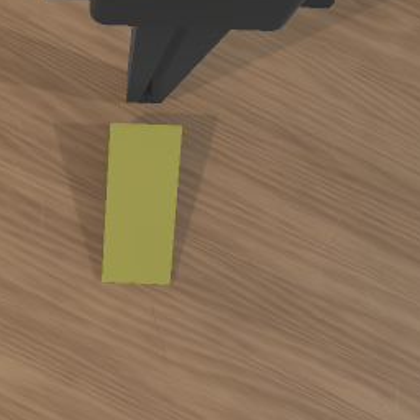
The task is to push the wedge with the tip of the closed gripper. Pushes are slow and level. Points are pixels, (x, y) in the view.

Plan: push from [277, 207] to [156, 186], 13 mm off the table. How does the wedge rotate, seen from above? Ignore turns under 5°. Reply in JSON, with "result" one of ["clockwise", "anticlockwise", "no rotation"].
{"result": "no rotation"}
